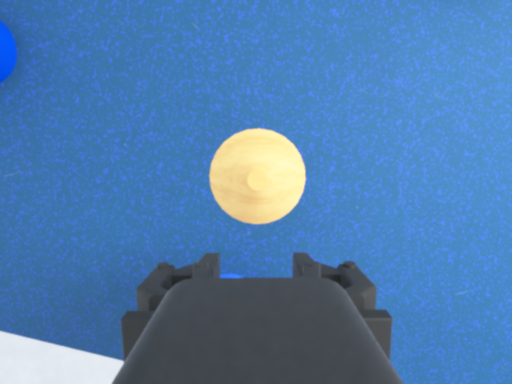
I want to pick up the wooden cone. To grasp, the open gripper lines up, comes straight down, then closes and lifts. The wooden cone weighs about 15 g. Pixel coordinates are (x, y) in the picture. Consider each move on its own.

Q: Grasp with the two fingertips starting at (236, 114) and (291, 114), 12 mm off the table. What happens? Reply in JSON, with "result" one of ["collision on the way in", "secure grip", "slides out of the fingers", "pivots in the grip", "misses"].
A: {"result": "misses"}

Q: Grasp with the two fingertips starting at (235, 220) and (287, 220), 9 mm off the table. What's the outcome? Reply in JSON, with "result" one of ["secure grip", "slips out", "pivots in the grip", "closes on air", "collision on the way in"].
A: {"result": "slips out"}

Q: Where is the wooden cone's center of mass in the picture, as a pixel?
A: (257, 178)
